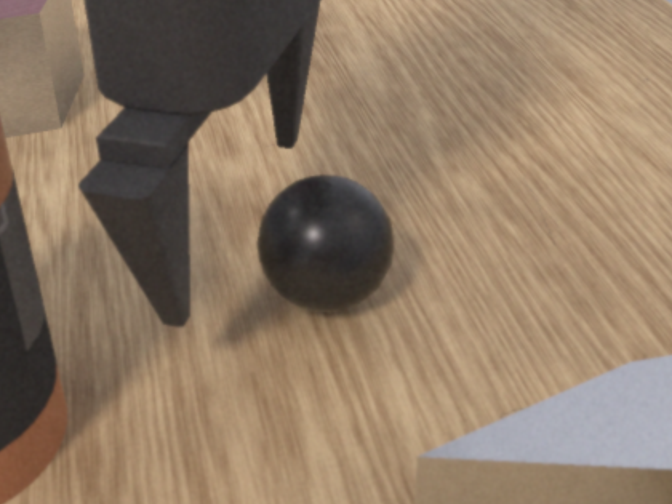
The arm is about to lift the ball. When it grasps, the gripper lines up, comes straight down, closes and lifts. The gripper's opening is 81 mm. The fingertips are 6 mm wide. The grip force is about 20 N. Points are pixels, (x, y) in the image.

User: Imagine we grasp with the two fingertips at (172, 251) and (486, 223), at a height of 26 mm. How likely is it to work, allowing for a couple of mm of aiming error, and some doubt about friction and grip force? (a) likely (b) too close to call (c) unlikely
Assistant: b
